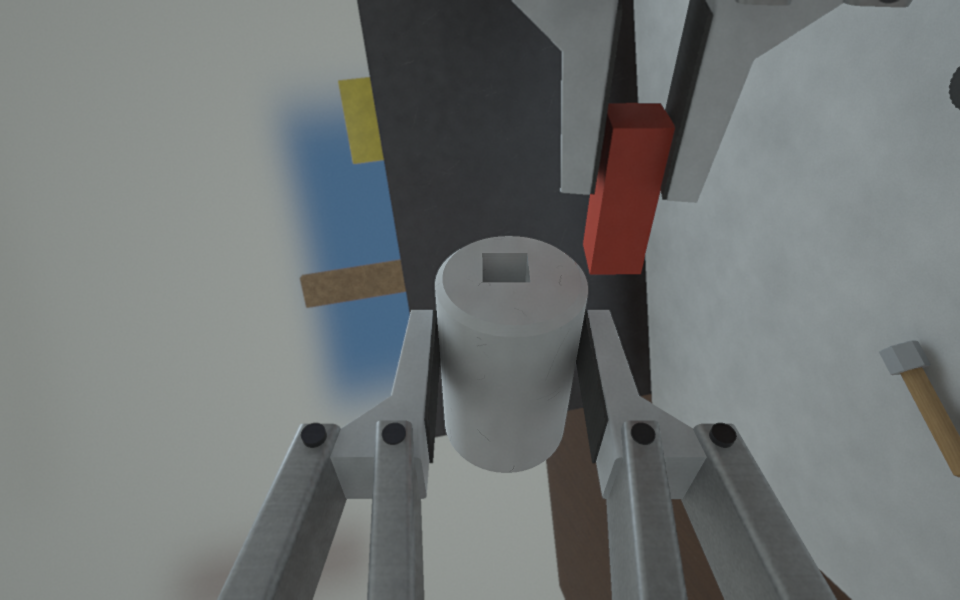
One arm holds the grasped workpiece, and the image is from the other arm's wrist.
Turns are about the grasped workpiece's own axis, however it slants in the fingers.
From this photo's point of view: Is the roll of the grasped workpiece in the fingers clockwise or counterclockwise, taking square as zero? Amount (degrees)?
counterclockwise, 9 degrees

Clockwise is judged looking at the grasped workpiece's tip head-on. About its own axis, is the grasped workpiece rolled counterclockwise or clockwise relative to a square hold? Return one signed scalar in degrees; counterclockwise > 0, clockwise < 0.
-9

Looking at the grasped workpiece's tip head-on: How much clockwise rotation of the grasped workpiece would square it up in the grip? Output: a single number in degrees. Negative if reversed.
-9

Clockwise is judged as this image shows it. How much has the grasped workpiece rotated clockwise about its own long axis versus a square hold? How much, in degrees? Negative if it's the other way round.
-9
